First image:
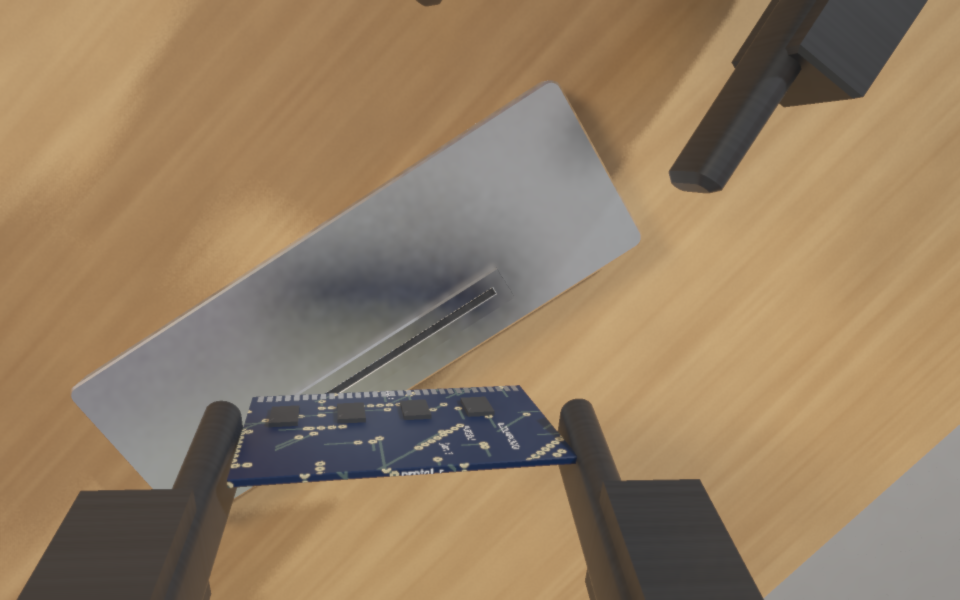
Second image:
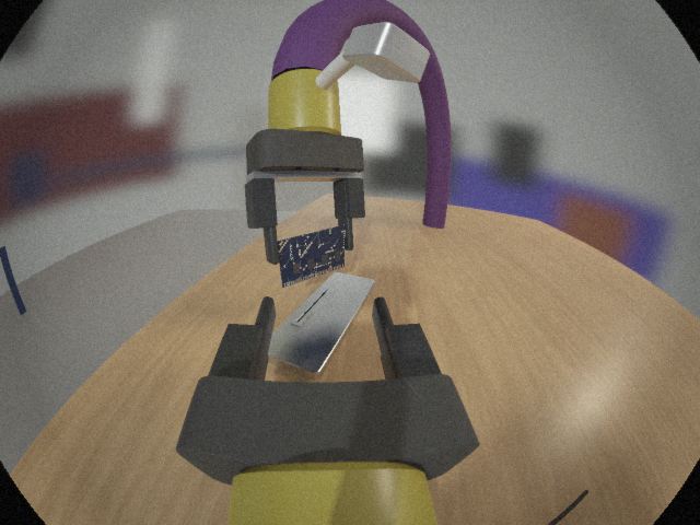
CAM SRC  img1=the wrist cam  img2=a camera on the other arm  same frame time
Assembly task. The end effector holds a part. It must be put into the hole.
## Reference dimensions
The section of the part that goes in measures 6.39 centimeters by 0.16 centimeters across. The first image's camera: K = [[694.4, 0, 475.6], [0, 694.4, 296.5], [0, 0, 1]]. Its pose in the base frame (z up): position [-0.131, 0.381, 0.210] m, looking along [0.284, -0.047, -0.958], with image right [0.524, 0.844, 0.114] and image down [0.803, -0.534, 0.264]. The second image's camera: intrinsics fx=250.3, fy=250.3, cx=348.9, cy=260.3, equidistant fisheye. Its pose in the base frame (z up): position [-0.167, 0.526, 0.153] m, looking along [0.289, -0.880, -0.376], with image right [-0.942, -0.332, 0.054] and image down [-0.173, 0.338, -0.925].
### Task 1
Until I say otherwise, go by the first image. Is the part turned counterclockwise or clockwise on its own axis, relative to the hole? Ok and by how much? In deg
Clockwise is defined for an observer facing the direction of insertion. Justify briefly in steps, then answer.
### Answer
Across its leading end, its midline runs from [257, 399] to [514, 388]
Matched to the hole, that would run from [283, 467] to [496, 321]
So it's rolled about 34° clockwise
Final answer: 34 degrees clockwise
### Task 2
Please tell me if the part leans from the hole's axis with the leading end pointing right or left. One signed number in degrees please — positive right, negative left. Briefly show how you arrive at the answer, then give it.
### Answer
Leading end at [391, 393]
30 mm back along its center line: [404, 443]
If it were straight, that would be at [390, 453]
The difference has a component of 13.5 px right
At about 5.04 px/mm, that's 13.5 / 5.04 = 2.7 mm
Its rear end leans asin(2.7 / 30) = 5° that way, so its leading end points left
Final answer: -5
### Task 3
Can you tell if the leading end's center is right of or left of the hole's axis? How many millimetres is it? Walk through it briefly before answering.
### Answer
Leading end at [391, 393], hole at [397, 352]
Gap along the axis ≈ 28.6 mm
Pushed straight in, it lands at [391, 353]
Its miss has a component of 5.9 px left
Scale that way ≈ 3.59 px/mm
Offset = 5.9 / 3.59 = 1.6 mm
Final answer: 1.6 mm left
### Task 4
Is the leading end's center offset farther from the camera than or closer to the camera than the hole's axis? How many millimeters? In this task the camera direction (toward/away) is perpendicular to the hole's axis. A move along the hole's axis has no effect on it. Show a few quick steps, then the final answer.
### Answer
The first image: leading end at [391, 393], hole at [397, 352]
The second image: leading end at [315, 276], hole at [313, 303]
Let g be the gap along the axis, d the offset away from the first image's camera, and s the offset to the right in the first image
s ≈ -1.6 mm
In the first image it looks 9.9 mm out along the axis: 0.34 g + 0.94 d + 0.01 s = 9.9
In the second image it looks 24.7 mm out along the axis: 0.85 g + 0.46 d - 0.26 s = 24.7
Solving: g = 28.4 mm, d = 0.3 mm
Final answer: 0.3 mm farther
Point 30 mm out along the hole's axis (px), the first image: [398, 394]
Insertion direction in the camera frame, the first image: [-0.11, -0.26, 0.96]
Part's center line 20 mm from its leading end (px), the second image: [314, 256]
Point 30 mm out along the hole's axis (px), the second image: [313, 275]
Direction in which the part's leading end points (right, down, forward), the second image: [-0.02, 0.88, 0.47]
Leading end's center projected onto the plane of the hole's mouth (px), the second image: [315, 303]
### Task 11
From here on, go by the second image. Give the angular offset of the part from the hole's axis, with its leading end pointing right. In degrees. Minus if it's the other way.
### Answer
3
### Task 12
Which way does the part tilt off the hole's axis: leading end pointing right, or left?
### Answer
Right
